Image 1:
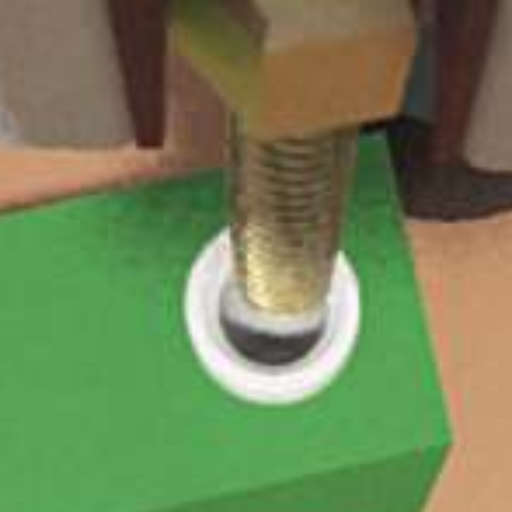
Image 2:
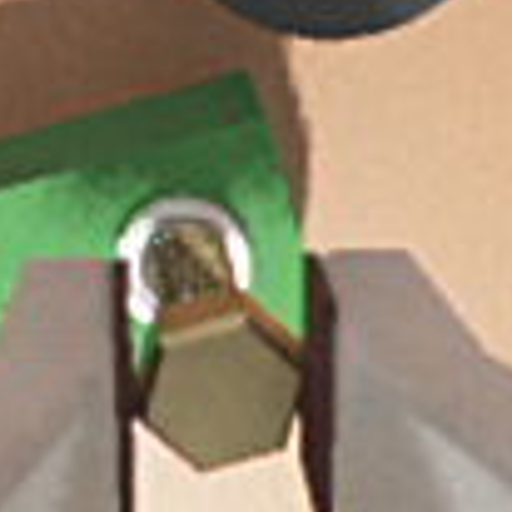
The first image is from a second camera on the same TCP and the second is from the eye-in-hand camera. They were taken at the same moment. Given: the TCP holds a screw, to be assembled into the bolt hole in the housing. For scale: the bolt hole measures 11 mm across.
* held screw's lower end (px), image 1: (282, 271)
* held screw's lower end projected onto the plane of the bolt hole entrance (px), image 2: (189, 254)
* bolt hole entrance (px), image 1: (272, 302)
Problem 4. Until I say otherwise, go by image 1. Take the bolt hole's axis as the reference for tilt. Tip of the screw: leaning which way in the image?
Left
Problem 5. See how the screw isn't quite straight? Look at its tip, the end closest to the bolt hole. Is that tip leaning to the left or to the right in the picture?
Left
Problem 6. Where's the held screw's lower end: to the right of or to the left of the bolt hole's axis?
right
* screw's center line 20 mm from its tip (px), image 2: (204, 320)
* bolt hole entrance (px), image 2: (182, 269)
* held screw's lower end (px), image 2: (190, 260)
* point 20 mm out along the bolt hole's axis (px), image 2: (189, 329)
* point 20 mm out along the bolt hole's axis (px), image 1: (270, 172)
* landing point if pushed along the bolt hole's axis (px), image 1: (282, 282)
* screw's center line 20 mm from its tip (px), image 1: (292, 130)
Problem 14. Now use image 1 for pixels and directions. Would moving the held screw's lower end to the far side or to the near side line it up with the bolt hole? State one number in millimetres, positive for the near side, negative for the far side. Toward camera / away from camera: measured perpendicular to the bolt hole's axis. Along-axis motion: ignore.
1.8
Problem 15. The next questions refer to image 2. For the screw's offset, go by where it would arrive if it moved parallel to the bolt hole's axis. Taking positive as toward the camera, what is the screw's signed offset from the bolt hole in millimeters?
+1.8 mm
